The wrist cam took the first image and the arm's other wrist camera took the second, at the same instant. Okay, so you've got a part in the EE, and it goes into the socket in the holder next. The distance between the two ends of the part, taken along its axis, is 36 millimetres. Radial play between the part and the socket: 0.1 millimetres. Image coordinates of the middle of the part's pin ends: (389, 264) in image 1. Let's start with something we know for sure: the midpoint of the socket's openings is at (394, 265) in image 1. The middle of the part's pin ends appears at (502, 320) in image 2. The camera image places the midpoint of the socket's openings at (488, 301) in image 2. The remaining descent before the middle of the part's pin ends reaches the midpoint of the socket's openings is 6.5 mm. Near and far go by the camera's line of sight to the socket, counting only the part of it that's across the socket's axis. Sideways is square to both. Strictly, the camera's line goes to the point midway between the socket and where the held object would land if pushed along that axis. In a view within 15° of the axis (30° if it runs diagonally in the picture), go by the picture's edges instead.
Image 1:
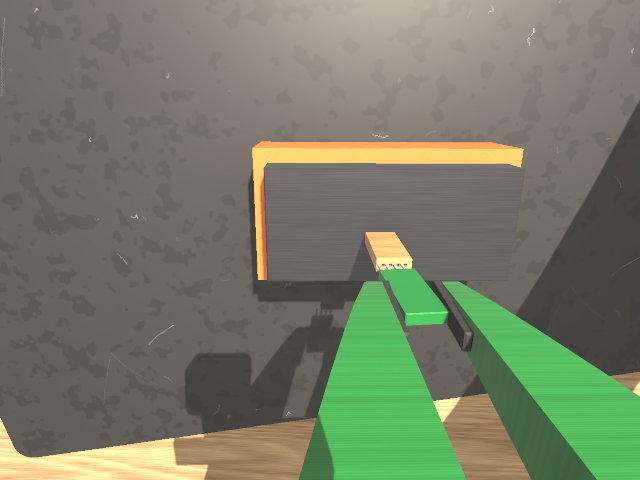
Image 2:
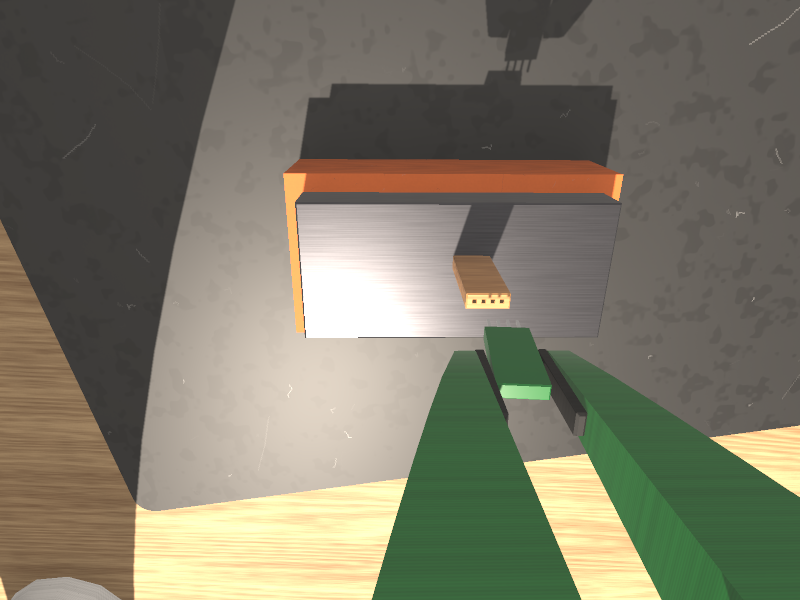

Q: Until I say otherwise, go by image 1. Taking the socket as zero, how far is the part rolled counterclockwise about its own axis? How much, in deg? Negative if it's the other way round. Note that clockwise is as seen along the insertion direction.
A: 0
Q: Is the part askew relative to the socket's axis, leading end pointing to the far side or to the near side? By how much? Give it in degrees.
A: near side, 4°
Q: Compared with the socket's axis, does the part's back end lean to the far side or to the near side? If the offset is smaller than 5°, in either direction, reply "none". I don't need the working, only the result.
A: none
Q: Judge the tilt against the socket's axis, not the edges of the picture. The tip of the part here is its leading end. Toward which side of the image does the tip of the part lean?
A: Left
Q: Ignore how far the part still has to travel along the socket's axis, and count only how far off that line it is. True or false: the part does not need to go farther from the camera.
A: False
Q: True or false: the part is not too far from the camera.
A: True
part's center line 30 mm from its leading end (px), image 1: (419, 308)
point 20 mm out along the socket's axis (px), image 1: (406, 289)
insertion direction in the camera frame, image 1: [-0.02, -0.30, 0.95]
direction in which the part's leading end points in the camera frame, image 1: [-0.10, -0.33, 0.94]
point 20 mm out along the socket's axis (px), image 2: (503, 334)
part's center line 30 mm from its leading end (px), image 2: (519, 378)
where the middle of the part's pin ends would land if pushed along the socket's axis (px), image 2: (497, 310)
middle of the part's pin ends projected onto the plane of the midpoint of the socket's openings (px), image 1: (386, 257)
